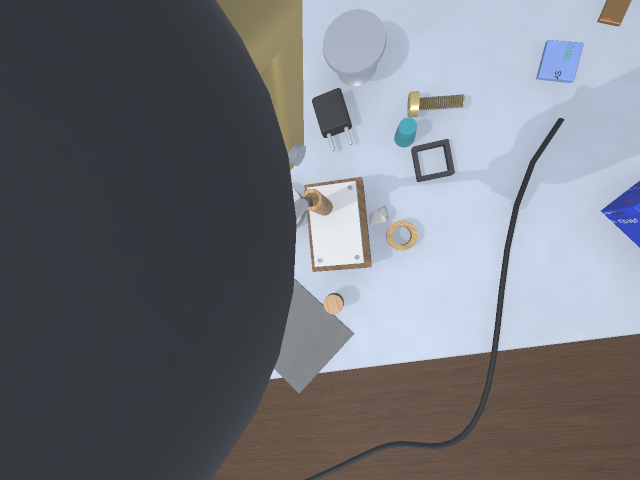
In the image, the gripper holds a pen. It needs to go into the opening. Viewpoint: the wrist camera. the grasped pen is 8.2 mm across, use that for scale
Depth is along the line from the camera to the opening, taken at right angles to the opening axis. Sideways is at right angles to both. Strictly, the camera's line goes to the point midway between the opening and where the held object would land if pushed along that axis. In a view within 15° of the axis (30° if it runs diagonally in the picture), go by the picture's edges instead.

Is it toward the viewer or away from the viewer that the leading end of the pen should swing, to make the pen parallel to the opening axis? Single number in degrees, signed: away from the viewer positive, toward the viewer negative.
-13.2
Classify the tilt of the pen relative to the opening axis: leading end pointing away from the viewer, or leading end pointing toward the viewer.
away
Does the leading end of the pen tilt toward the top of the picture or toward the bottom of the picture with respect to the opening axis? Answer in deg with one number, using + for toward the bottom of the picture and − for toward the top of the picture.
-8.4
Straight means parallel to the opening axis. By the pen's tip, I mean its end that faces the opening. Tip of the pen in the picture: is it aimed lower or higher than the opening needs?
higher
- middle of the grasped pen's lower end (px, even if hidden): (304, 202)
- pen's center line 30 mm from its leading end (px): (297, 208)
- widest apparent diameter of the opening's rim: 14 px
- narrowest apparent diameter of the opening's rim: 13 px
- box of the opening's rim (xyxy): [304, 192, 318, 206]
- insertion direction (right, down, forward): [0.19, 0.00, 0.98]
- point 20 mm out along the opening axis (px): (304, 195)
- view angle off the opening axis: 15.4°
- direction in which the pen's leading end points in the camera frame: [0.06, -0.24, 0.97]
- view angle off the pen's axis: 9.7°
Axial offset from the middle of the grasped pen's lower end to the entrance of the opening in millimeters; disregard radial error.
Unclear from this far: roughly 2 to 24 mm. A closer look would settle it.
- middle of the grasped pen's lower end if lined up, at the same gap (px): (305, 195)
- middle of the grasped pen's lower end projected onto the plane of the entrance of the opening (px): (310, 205)
